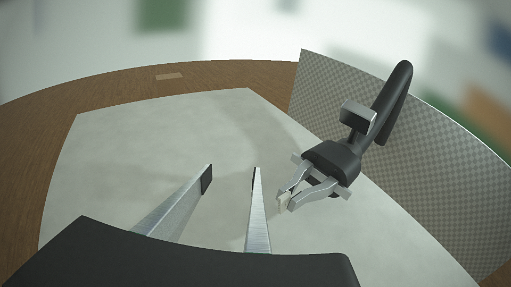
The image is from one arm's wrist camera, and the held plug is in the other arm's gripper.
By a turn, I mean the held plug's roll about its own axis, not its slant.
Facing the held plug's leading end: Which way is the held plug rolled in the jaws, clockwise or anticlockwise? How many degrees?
15° anticlockwise
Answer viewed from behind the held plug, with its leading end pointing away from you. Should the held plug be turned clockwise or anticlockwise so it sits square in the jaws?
Anticlockwise
